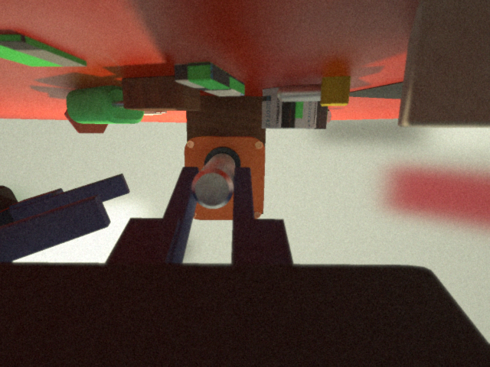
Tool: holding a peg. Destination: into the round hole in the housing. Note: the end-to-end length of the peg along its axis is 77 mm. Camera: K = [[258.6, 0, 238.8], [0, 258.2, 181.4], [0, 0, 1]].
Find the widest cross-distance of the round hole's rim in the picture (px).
27
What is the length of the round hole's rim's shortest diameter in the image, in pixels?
27
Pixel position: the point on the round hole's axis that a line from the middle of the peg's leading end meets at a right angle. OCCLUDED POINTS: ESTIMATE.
(222, 165)
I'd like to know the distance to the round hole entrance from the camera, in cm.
19.9 cm
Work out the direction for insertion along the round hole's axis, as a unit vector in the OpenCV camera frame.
[0.00, -0.20, 0.98]
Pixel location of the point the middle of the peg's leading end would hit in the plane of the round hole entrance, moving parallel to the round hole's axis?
(222, 165)
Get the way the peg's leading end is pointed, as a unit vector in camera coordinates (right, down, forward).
[0.00, -0.20, 0.98]
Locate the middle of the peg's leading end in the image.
(222, 166)
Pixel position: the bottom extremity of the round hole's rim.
(222, 178)
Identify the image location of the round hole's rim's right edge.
(236, 165)
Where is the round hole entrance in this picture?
(222, 165)
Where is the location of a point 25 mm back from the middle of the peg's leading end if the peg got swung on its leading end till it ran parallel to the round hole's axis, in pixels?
(219, 171)
